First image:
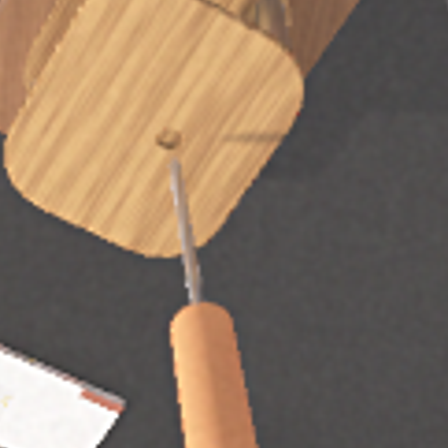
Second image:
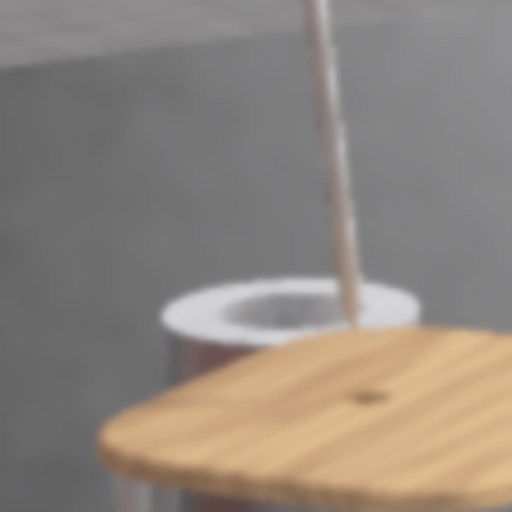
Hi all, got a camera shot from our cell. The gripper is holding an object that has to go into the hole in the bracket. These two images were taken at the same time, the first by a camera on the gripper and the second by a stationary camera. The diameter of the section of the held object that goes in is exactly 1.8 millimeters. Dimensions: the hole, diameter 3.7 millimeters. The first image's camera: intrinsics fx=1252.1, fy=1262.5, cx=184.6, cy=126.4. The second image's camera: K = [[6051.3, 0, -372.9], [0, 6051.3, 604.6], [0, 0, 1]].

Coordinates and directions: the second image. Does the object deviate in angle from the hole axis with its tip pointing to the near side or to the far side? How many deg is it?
0 deg

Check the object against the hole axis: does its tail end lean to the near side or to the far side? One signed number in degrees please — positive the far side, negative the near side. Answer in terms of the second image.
0

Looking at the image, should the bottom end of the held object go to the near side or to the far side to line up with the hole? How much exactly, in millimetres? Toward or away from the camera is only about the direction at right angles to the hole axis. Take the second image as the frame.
0.1 mm to the near side

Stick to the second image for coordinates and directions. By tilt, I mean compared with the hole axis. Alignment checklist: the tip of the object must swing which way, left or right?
left
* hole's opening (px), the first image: (170, 139)
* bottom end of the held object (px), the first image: (173, 157)
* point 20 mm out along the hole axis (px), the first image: (168, 211)
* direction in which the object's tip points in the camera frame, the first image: [-0.09, -0.48, 0.87]
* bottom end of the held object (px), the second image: (354, 333)
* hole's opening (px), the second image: (364, 397)
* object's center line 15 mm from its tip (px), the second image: (331, 143)
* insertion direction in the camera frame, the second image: [0.06, 0.96, 0.29]
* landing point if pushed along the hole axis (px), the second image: (356, 397)
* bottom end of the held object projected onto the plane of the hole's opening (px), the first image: (174, 140)
